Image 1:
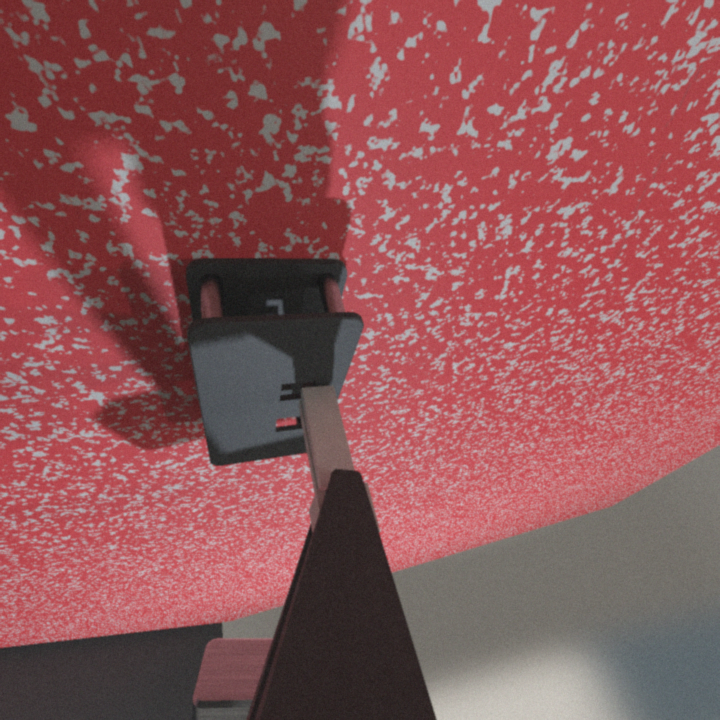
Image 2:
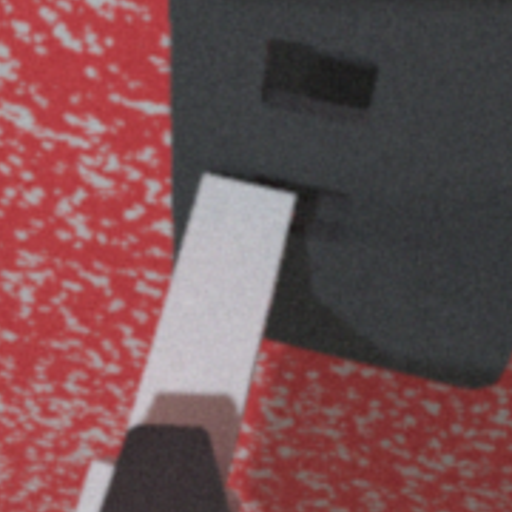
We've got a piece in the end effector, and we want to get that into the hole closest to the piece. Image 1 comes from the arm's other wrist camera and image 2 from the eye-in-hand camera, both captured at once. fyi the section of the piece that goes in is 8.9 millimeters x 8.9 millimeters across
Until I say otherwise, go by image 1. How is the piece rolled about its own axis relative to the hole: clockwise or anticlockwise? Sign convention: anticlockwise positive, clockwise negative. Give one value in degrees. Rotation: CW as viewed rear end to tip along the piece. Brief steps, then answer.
Across its tip, its midline runs from (300, 396) to (330, 394)
Matched to the hole, that would run from (300, 397) to (330, 394)
So it's rolled about 1° clockwise
Answer: -1

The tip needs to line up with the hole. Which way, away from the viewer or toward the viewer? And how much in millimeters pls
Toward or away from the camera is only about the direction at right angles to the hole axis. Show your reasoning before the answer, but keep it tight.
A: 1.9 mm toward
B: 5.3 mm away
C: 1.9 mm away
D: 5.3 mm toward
Image 1: tip at (315, 395), hole at (297, 391)
Image 2: tip at (246, 207), hole at (299, 209)
Let g be the gap along the axis, d the offset away from image 1's camera, and s the offset to the right in image 1
s ≈ 4.7 mm
In image 1 it looks 2.2 mm out along the axis: 0.87 g + 0.49 d - 0.01 s = 2.2
In image 2 it looks 1.0 mm out along the axis: 0.85 g - 0.51 d + 0.14 s = 1.0
Solving: g = 1.5 mm, d = 1.9 mm
Answer: A

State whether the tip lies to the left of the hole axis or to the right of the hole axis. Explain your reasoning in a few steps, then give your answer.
Tip at (315, 395), hole at (297, 391)
Gap along the axis ≈ 1.5 mm
Pushed straight in, it lands at (314, 390)
Its miss has a component of 16.9 px to the right
Scale that way ≈ 3.6 px/mm
Offset = 16.9 / 3.6 = 4.7 mm
Answer: right
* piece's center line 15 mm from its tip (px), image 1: (326, 443)
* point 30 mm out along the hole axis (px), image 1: (317, 498)
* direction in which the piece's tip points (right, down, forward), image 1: [-0.25, -0.78, 0.57]
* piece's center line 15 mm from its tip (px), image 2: (208, 347)
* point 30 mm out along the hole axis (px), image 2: (223, 505)
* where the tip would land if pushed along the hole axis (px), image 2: (250, 194)

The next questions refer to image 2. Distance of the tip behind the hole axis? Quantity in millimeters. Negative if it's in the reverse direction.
-0.4

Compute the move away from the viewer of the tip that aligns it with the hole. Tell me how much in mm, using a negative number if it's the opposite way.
0.4
